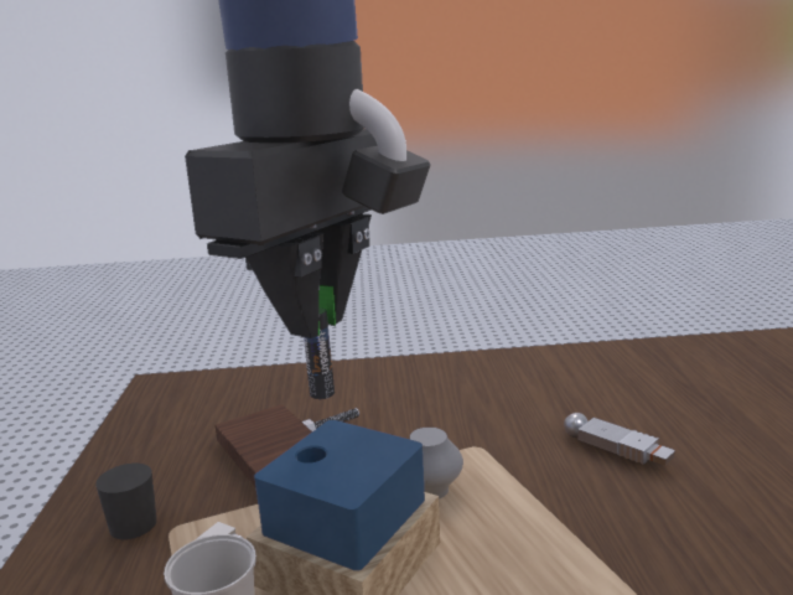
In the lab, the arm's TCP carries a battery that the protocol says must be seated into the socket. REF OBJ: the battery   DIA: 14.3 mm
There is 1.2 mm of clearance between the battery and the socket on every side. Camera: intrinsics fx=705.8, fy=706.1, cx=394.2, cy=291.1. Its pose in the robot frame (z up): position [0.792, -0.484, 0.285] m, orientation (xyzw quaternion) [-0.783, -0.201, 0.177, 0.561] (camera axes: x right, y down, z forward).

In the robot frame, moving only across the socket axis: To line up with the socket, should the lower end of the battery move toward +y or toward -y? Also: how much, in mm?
-y, 19.5 mm
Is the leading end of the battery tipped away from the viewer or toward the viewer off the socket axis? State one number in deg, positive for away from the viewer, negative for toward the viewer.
0
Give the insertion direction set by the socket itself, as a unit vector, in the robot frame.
[0.00, 0.00, -1.00]
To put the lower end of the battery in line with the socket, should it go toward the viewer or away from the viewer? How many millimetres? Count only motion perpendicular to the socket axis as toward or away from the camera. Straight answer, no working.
toward, 17.5 mm
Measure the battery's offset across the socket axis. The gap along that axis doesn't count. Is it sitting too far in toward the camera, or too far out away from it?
Too far out away from it
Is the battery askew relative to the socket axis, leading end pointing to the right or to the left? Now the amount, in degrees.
right, 1 deg
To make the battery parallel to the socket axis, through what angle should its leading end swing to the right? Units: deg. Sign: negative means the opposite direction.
-1
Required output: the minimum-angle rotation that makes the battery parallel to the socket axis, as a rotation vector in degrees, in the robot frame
[0, 1, 0]
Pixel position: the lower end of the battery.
(322, 394)
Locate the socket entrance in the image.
(311, 454)
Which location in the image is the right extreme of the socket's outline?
(326, 452)
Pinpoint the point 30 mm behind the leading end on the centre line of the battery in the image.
(317, 345)
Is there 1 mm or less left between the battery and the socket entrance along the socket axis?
no
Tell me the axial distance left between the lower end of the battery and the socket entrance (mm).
27.2 mm
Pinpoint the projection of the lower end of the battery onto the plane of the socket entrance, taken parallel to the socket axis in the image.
(326, 436)
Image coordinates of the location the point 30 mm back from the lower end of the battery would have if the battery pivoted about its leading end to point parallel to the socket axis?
(317, 345)
